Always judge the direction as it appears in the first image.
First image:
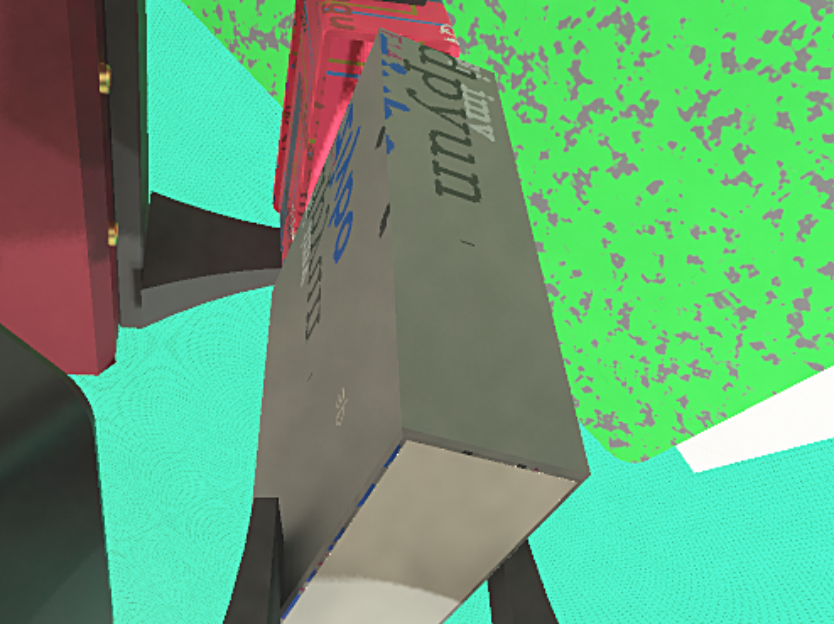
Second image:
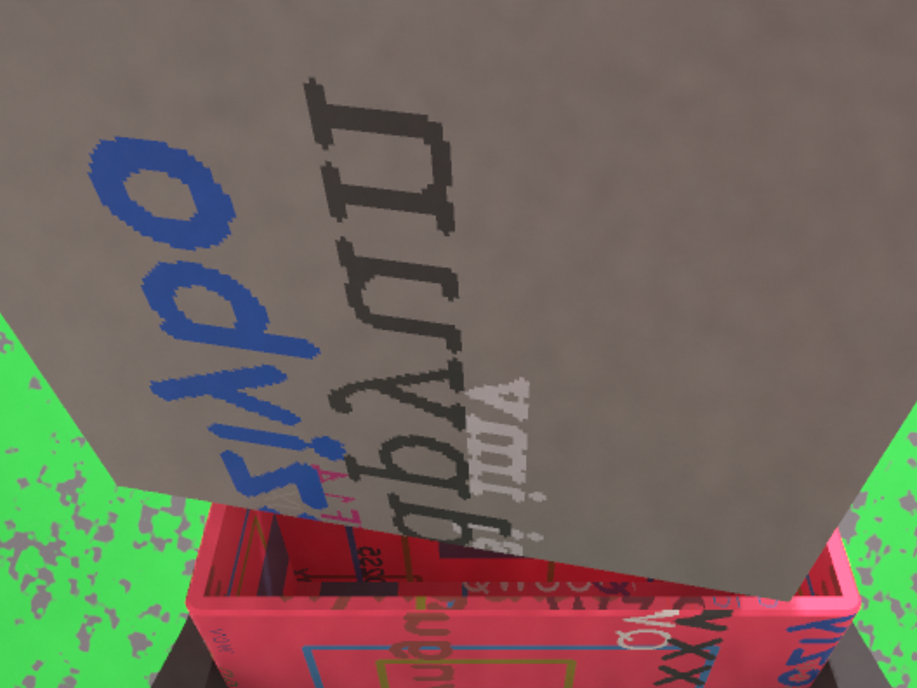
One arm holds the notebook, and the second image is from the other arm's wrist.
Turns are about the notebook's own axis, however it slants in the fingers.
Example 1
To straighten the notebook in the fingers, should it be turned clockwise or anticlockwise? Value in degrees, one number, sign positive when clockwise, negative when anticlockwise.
-22
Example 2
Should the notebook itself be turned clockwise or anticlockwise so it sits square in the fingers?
Anticlockwise
